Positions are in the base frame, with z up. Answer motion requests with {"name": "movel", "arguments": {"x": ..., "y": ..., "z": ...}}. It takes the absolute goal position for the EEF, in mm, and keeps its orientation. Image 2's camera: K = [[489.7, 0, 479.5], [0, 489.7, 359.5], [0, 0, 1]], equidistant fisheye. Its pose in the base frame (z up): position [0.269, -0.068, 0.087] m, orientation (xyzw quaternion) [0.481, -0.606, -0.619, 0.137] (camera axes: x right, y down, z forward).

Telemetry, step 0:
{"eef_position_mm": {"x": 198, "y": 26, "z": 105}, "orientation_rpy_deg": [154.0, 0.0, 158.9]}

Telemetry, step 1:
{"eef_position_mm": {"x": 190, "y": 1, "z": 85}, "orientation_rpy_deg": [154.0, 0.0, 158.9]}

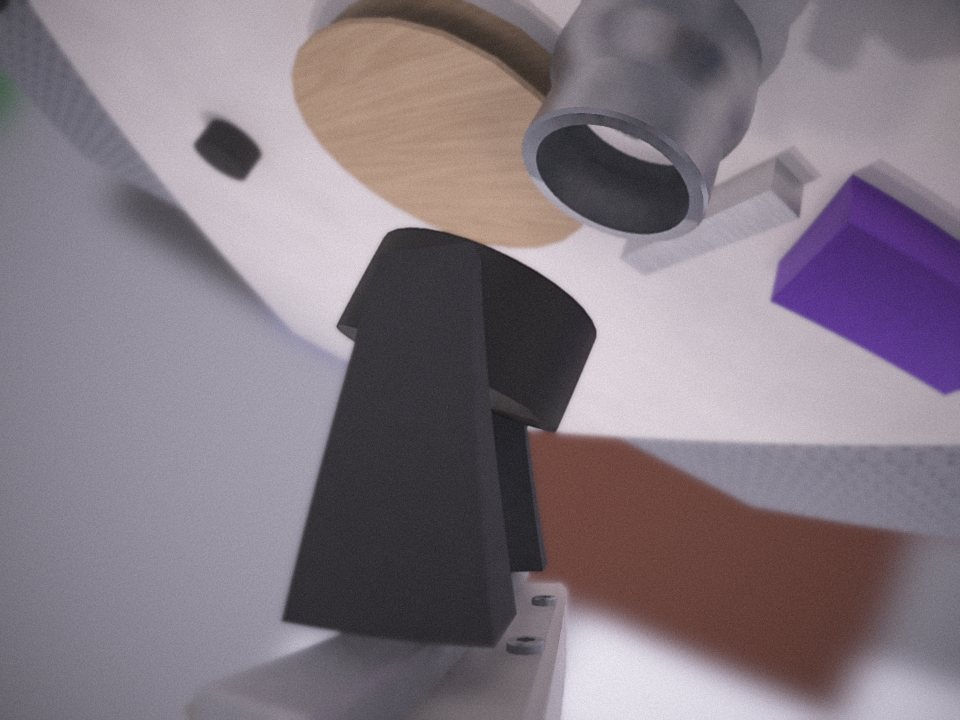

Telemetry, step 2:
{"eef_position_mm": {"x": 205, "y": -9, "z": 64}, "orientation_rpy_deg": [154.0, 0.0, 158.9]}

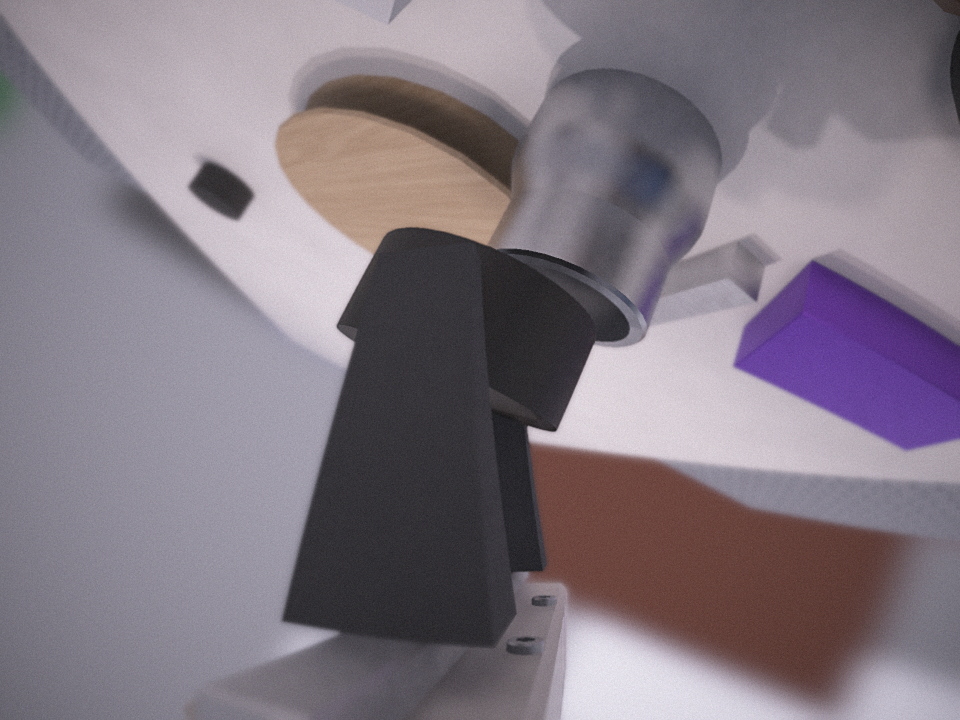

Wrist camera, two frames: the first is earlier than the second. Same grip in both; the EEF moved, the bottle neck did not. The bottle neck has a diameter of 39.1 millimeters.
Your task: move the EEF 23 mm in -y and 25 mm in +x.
{"name": "movel", "arguments": {"x": 230, "y": -32, "z": 64}}

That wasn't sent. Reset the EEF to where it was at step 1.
{"name": "movel", "arguments": {"x": 190, "y": 1, "z": 85}}
